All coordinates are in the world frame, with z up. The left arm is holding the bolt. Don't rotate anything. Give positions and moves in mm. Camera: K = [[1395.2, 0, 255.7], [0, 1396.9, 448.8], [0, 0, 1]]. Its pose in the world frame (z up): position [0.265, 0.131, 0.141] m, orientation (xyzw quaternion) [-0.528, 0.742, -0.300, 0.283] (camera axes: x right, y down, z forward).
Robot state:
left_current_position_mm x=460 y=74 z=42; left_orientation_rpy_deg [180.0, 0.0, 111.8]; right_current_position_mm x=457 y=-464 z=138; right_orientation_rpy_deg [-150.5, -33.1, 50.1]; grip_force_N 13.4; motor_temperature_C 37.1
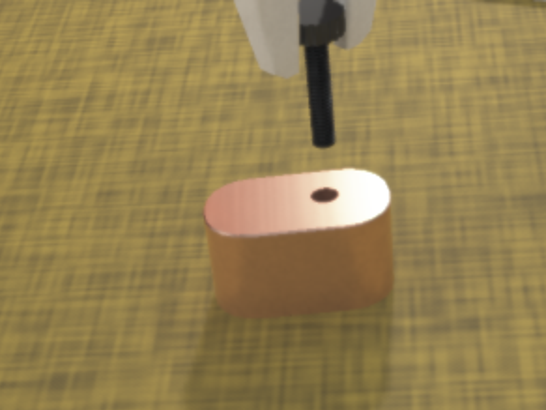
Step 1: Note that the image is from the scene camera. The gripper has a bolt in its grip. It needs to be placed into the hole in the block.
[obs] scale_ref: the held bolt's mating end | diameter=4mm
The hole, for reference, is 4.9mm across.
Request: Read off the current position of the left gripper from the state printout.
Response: x=460 y=74 z=42
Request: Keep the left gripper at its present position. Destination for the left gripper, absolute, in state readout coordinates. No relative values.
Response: x=460 y=74 z=42
